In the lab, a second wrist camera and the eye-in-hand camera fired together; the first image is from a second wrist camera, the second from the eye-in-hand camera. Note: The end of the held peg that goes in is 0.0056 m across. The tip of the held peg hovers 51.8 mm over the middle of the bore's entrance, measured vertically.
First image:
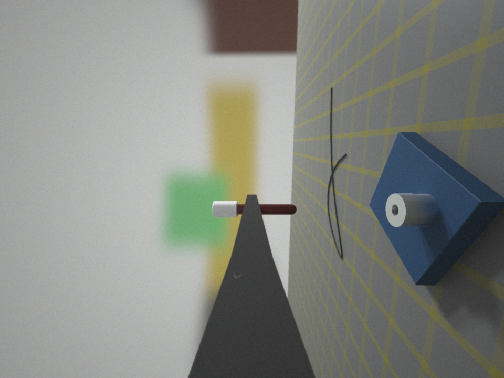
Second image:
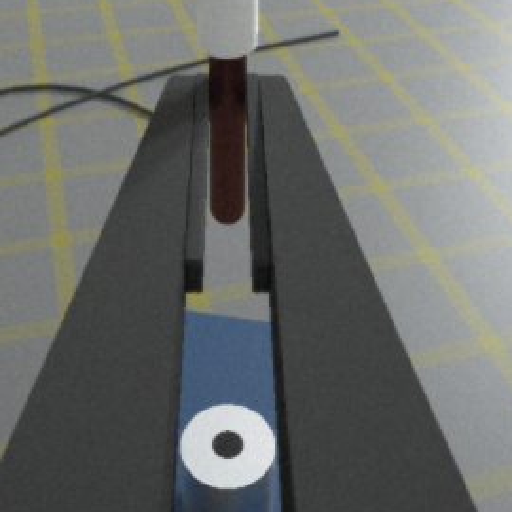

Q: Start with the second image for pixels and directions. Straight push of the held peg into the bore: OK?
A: Yes. It's lined up and straight, so guide it straight in.
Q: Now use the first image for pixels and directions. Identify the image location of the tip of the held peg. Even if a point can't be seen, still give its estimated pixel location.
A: (296, 209)
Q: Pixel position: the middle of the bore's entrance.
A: (395, 210)
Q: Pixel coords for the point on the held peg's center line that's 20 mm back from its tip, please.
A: (258, 209)
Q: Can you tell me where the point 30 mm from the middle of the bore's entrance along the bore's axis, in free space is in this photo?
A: (337, 209)
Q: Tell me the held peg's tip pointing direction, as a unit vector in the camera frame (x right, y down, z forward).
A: [1.00, 0.00, -0.01]
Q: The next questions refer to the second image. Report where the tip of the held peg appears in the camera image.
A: (227, 220)
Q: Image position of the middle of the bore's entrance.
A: (227, 444)
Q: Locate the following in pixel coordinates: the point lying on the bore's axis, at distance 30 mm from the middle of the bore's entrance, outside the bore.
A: (228, 322)
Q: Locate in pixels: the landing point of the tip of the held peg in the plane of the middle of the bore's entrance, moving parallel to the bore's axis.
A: (227, 445)
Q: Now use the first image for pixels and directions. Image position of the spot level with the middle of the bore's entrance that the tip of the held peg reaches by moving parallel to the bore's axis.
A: (395, 210)
